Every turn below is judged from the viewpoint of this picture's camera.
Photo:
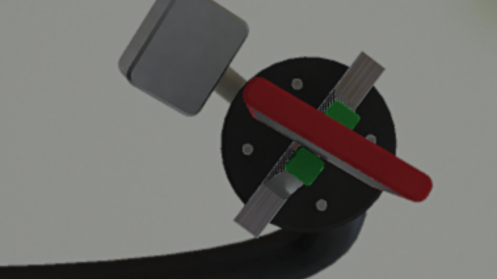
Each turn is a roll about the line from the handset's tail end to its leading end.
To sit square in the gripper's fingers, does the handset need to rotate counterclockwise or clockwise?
clockwise
